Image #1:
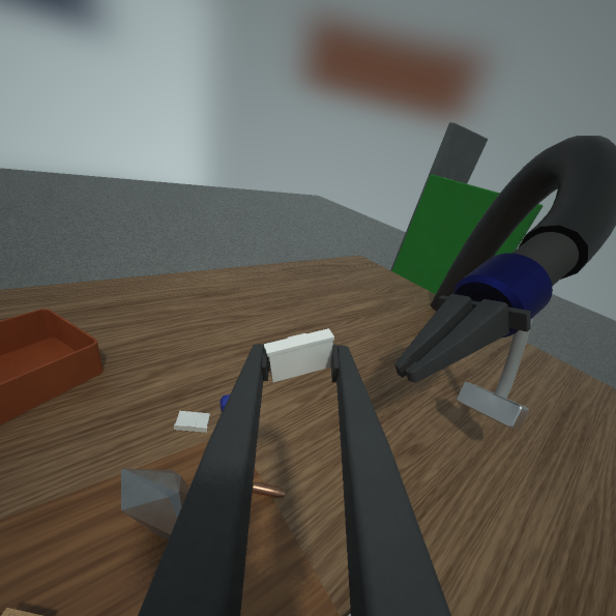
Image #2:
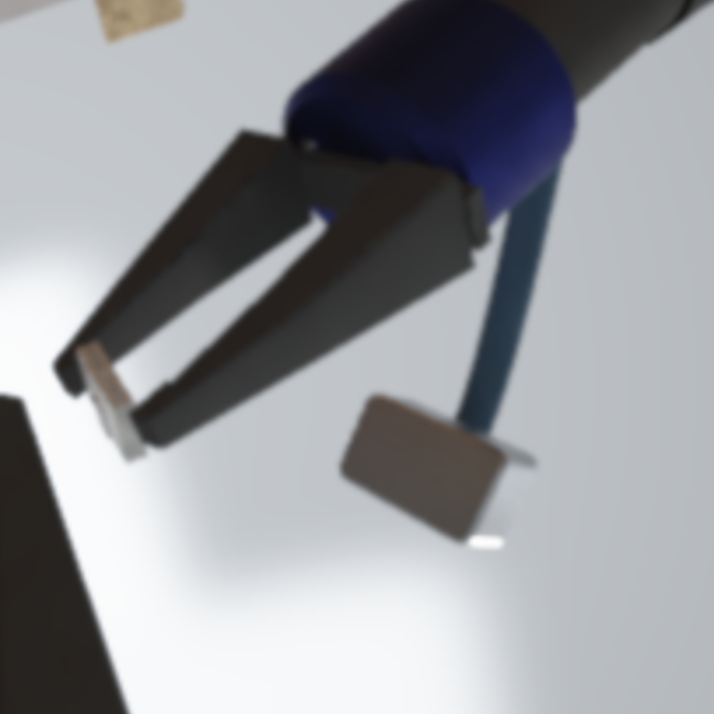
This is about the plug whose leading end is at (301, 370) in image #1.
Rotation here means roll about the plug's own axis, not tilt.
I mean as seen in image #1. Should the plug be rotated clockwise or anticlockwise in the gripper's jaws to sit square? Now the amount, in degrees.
Clockwise, 19°
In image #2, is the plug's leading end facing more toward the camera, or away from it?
Toward
